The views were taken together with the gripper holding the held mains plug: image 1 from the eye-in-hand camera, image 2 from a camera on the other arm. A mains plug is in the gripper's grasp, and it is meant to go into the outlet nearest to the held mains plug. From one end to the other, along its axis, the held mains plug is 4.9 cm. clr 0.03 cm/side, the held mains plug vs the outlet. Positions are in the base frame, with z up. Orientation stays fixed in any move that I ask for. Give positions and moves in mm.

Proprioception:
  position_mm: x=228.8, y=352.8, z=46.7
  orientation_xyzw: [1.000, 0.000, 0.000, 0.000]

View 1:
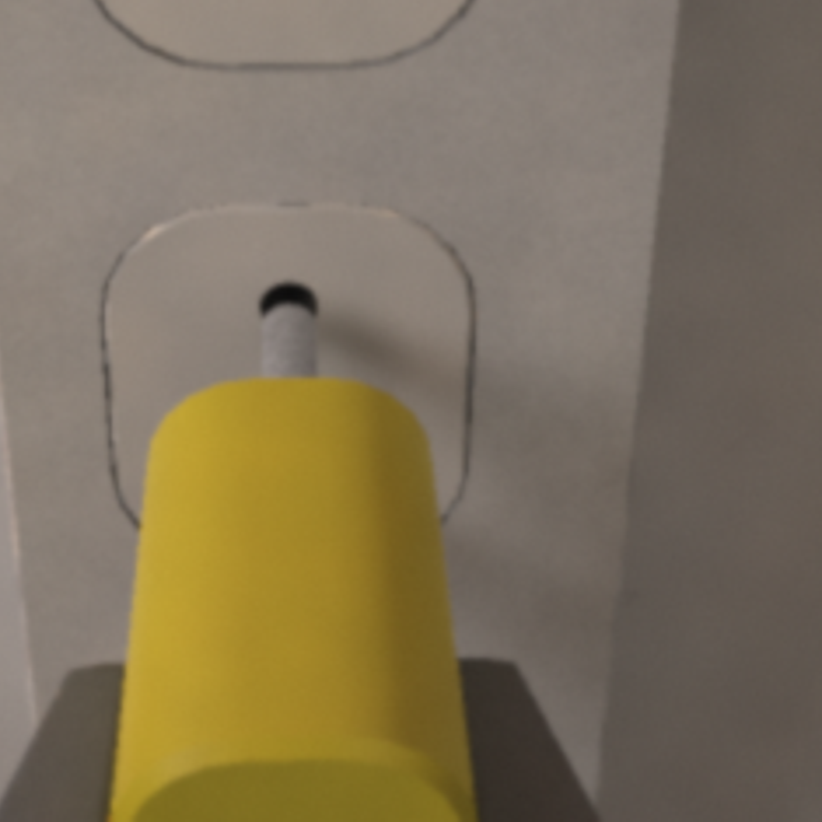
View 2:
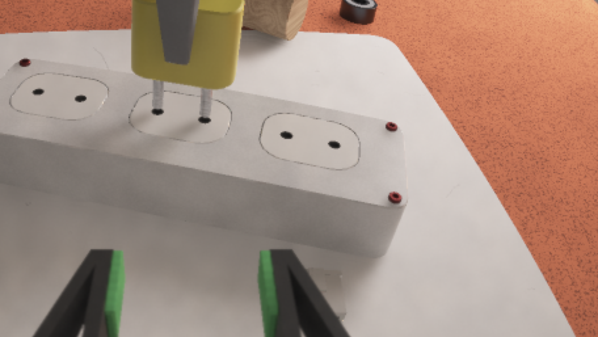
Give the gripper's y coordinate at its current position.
352.8
